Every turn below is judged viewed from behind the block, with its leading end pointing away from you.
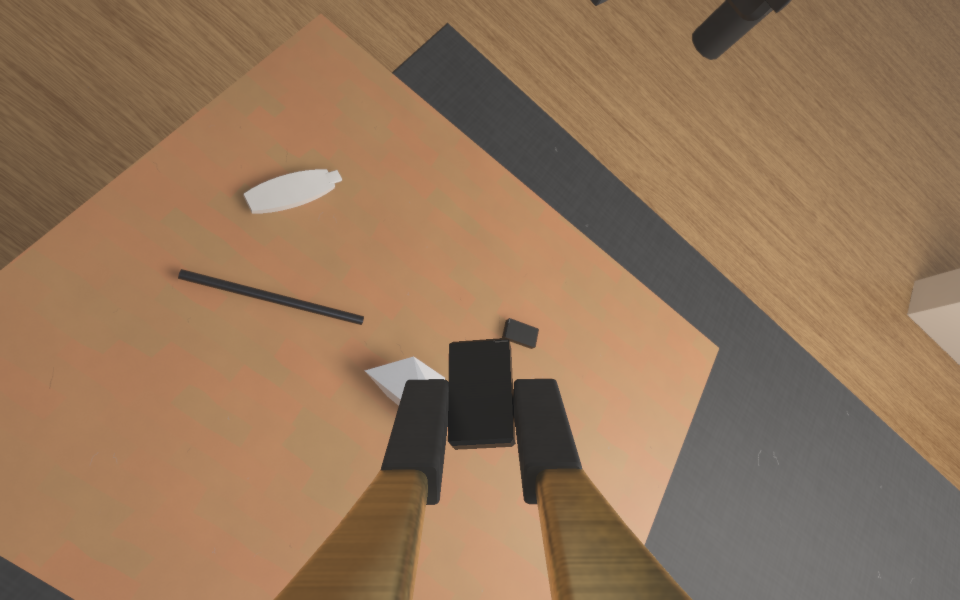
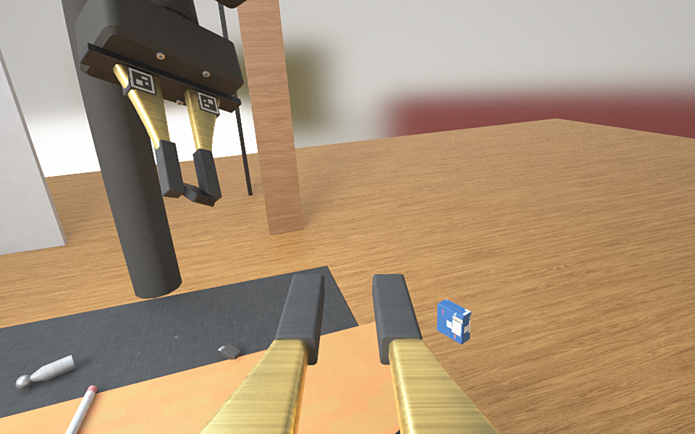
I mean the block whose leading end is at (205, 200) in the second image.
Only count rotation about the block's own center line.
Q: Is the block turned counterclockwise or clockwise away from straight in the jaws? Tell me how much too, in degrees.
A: counterclockwise, 7.8°

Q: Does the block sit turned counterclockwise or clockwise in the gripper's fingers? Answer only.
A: counterclockwise
